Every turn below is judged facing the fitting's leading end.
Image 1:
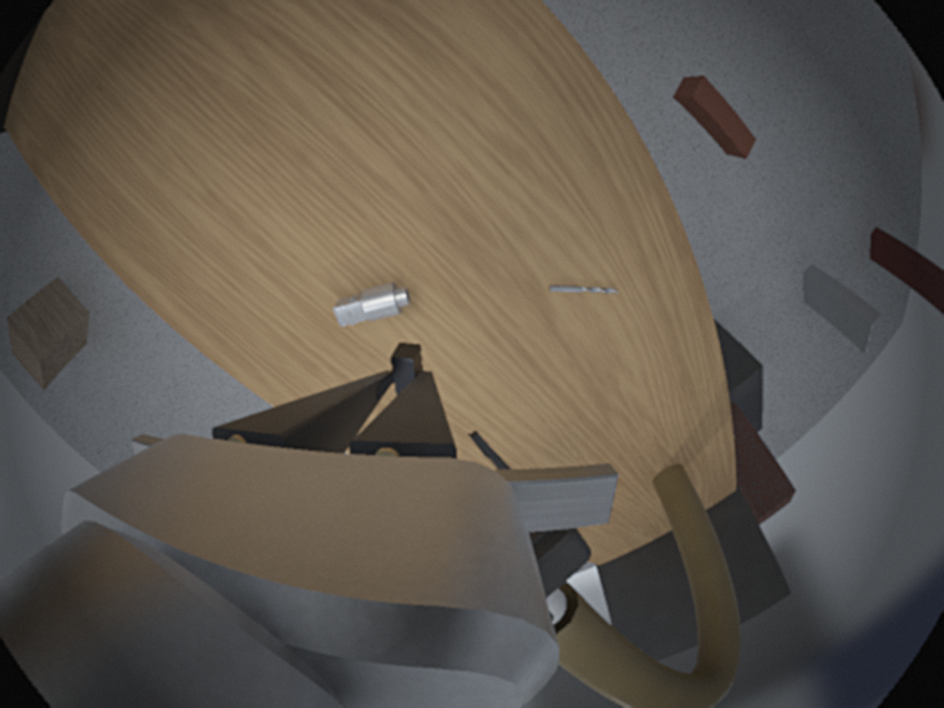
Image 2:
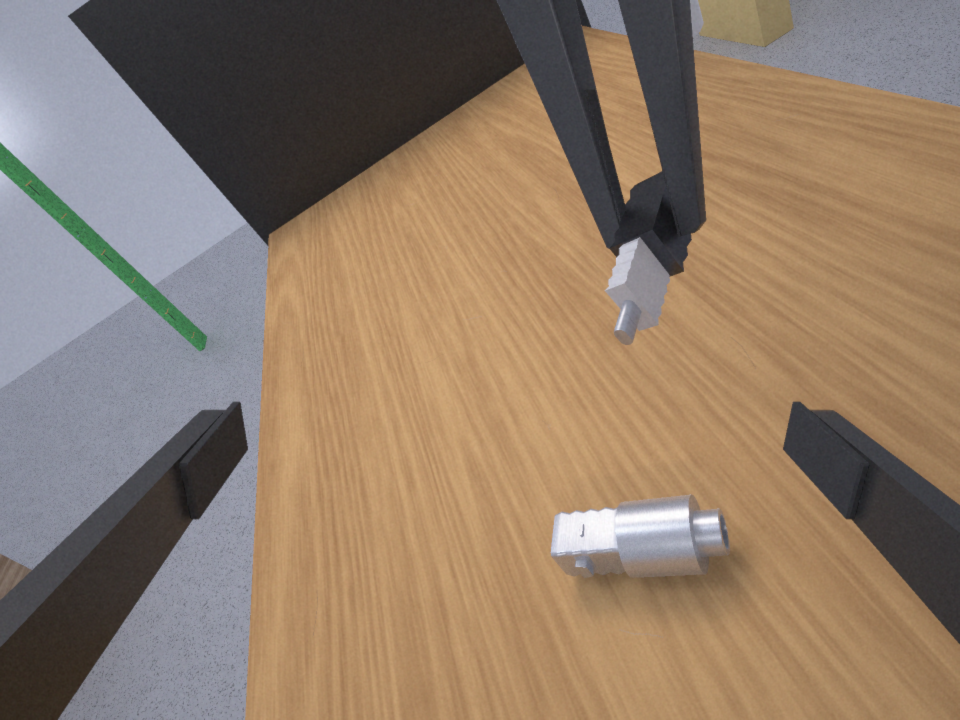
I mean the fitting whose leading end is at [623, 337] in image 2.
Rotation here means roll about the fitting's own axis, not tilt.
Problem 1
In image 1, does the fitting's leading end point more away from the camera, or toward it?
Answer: Away
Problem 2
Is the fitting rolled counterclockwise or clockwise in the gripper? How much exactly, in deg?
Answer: Counterclockwise, 10 deg
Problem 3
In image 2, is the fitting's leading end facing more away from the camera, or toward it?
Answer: Toward
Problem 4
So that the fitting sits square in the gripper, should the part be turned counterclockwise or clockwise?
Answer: Clockwise
